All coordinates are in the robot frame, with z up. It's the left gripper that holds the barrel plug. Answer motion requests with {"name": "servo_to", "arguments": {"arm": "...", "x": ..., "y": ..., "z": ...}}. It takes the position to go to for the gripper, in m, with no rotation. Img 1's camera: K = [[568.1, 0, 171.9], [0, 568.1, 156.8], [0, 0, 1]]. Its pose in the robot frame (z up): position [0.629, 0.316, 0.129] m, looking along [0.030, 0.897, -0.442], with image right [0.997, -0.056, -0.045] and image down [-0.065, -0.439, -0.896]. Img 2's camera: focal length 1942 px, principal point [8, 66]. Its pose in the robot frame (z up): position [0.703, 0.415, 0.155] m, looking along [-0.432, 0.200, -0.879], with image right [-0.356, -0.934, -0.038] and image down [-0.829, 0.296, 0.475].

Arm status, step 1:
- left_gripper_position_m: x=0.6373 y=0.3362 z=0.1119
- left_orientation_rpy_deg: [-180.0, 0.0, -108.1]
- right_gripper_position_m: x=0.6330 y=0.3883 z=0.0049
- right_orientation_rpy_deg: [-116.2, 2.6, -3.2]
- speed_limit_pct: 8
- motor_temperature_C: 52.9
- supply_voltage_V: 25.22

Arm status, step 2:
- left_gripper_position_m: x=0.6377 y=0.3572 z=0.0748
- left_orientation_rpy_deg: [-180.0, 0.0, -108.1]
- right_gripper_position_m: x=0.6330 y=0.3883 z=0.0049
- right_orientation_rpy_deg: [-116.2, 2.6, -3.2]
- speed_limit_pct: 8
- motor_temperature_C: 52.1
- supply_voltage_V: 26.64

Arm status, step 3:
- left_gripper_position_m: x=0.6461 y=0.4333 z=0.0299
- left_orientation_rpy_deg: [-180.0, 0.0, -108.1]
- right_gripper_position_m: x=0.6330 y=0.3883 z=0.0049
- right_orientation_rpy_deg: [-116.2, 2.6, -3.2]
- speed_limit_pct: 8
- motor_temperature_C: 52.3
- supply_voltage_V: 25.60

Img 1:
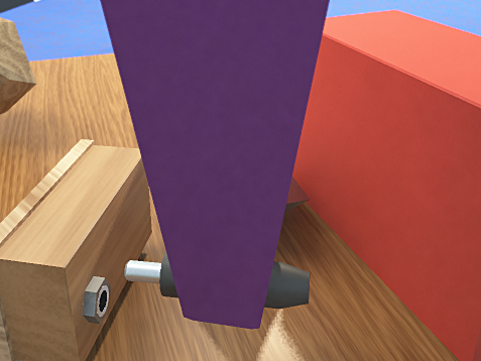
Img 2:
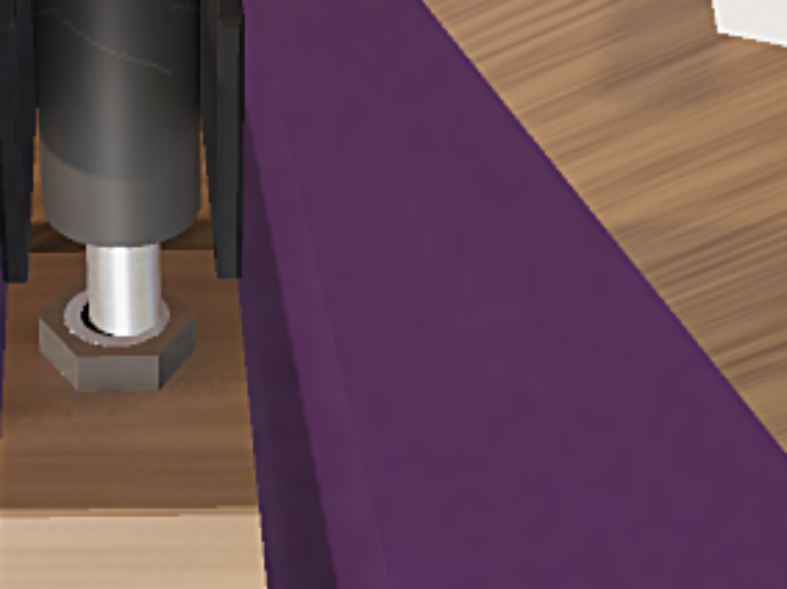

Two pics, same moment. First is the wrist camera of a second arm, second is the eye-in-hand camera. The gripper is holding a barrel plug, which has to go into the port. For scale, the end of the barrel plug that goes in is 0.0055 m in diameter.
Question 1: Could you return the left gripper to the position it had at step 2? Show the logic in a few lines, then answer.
Now at x=0.6461 y=0.4333 z=0.0299
Move by x=-0.0084 y=-0.0761 z=0.0449
x: 0.6461 - 0.0084 = 0.6377
y: 0.4333 - 0.0761 = 0.3572
z: 0.0299 + 0.0449 = 0.0748
So: {"name": "servo_to", "arguments": {"arm": "left", "x": 0.6377, "y": 0.3572, "z": 0.0748}}
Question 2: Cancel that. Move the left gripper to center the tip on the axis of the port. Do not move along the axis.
{"name": "servo_to", "arguments": {"arm": "left", "x": 0.6463, "y": 0.4340, "z": 0.0171}}
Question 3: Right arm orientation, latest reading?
[-116.2, 2.6, -3.2]
